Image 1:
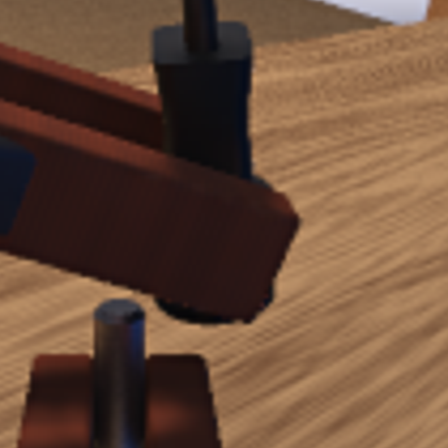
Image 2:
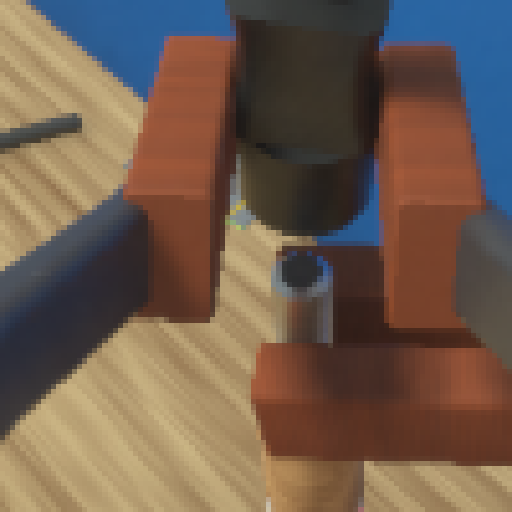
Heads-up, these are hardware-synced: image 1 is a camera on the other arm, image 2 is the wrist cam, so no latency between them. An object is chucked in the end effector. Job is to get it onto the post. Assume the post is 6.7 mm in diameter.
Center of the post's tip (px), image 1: (119, 306)
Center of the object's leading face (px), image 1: (214, 295)
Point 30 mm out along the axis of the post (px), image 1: (119, 72)
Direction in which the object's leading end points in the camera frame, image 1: [0.08, 0.92, 0.39]
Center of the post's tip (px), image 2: (300, 271)
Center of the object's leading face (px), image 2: (305, 184)
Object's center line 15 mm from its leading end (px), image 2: (308, 102)
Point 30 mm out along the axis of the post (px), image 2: (288, 79)
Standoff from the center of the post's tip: 0.9 mm
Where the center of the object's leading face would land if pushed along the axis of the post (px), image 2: (305, 189)
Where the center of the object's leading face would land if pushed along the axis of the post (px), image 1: (214, 302)

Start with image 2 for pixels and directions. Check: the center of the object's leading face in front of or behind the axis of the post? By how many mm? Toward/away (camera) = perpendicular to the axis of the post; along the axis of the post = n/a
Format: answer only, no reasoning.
12.0 mm behind

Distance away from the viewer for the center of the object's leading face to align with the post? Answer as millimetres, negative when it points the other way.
-12.0

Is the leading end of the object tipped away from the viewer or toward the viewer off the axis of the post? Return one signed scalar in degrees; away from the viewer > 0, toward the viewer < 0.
5

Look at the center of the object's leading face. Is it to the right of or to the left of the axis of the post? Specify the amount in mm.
1.2 mm right

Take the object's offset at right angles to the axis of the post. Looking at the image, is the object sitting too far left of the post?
No
